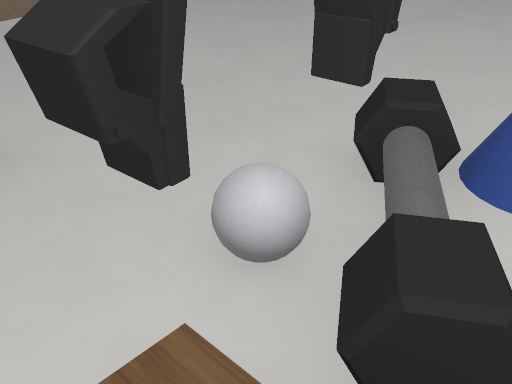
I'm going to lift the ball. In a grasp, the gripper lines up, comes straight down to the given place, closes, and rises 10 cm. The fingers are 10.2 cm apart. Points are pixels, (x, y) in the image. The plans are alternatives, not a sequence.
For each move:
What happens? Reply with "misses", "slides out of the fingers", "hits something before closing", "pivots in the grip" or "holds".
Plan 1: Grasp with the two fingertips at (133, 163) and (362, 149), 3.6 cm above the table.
slides out of the fingers
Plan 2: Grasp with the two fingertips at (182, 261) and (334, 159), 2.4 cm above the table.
holds
